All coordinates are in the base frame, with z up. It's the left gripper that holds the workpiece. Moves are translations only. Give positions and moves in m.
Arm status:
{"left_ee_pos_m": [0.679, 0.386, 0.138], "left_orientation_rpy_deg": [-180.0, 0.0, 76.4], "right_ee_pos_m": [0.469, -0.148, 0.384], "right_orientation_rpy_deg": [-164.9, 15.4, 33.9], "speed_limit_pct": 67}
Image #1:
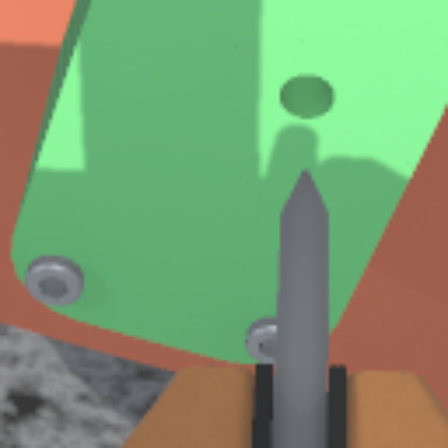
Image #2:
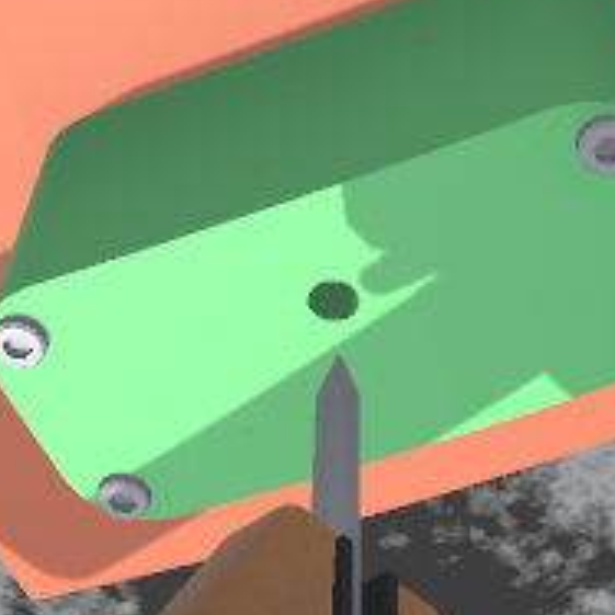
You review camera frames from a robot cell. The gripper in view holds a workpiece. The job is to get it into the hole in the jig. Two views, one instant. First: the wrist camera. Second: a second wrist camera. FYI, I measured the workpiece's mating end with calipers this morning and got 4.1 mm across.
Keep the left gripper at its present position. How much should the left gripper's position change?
[0.000, 0.000, 0.000]

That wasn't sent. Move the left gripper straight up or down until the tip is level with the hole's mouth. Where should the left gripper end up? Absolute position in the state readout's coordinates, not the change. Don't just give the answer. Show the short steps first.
Now at [0.679, 0.386, 0.138]
Move by [0.000, 0.000, -0.010]
x: 0.679 + 0.000 = 0.679
y: 0.386 + 0.000 = 0.386
z: 0.138 - 0.010 = 0.128
Answer: [0.679, 0.386, 0.128]
